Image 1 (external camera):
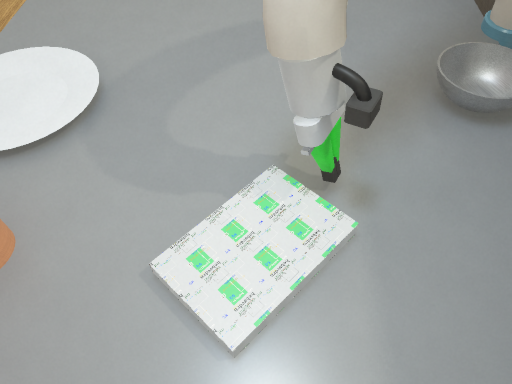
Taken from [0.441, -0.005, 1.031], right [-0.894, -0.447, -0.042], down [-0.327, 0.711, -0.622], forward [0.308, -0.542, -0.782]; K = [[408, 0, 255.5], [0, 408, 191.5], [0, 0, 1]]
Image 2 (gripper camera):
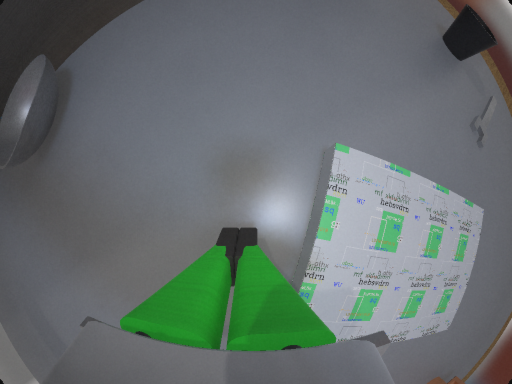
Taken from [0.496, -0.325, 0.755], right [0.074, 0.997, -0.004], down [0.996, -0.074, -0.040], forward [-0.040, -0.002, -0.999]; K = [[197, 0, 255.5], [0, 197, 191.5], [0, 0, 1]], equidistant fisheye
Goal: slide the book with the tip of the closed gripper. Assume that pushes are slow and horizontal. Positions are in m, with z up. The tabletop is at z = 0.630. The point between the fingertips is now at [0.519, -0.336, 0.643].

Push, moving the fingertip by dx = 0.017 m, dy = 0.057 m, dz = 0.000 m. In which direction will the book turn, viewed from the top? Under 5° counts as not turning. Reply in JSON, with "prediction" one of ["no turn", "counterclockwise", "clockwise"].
{"prediction": "no turn"}

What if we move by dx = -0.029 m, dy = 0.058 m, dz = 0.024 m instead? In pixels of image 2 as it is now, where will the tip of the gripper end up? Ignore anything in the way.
[351, 179]

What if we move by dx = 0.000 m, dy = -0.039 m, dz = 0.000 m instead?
[176, 242]
